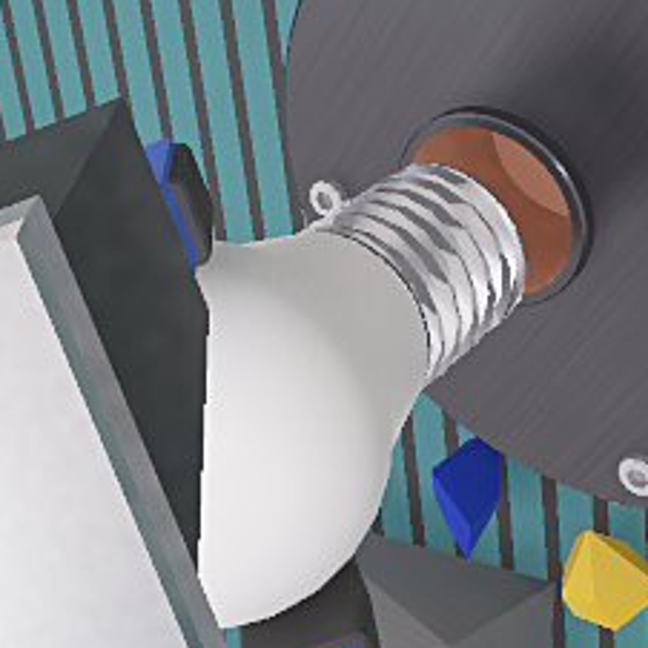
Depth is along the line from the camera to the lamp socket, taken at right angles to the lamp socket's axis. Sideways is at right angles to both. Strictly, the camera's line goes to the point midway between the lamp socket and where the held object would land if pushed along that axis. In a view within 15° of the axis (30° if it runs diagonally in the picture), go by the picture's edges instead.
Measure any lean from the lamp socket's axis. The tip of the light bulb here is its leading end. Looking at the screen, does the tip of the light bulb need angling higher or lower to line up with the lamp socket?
Higher
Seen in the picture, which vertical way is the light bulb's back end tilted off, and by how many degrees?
Up, 3°
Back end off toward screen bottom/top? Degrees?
Toward screen top, 3°
